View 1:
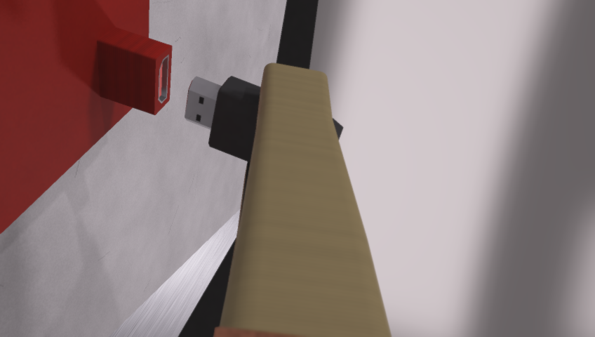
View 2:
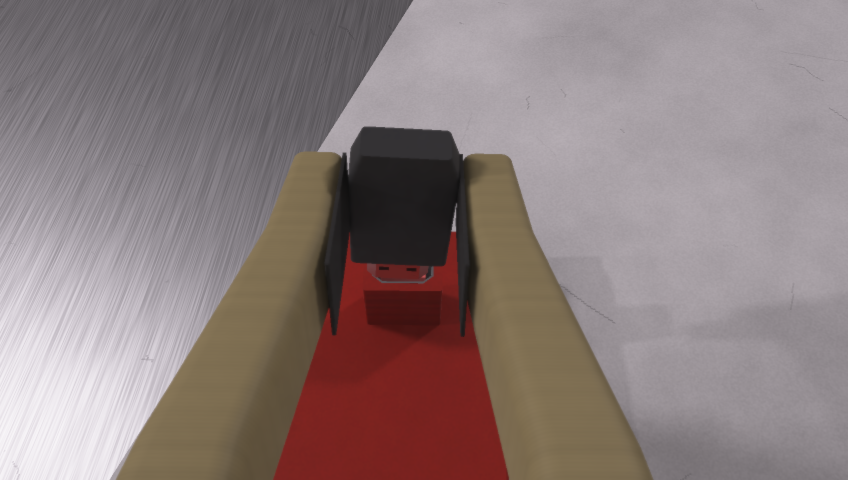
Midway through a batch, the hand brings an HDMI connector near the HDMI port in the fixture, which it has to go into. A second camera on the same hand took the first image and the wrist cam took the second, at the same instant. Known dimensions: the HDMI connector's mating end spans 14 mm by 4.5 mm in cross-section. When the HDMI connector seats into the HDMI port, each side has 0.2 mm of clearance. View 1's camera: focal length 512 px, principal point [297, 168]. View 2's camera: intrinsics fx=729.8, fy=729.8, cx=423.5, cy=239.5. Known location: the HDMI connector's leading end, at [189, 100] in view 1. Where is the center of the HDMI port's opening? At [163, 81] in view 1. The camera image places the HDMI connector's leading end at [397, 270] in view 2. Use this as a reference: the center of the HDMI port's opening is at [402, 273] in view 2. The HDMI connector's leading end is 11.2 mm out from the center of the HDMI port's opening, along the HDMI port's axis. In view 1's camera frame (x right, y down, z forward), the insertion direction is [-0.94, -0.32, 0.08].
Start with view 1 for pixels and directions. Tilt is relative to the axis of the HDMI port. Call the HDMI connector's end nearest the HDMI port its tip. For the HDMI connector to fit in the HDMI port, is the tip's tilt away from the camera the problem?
No
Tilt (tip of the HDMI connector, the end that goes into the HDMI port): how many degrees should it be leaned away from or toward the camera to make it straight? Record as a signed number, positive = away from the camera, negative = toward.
2.2°
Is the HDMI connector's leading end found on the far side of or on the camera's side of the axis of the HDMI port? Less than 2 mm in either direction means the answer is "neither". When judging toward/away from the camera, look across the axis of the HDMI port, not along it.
camera's side
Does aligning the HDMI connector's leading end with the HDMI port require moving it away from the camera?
yes
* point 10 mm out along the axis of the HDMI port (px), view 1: [194, 91]
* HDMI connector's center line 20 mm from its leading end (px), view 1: [254, 125]
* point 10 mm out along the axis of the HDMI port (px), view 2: [402, 251]
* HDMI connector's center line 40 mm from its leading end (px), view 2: [405, 156]
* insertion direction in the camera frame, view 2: [-0.01, 0.56, 0.83]
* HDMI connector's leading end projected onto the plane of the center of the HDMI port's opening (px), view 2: [398, 294]
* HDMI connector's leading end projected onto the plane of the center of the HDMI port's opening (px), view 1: [153, 87]
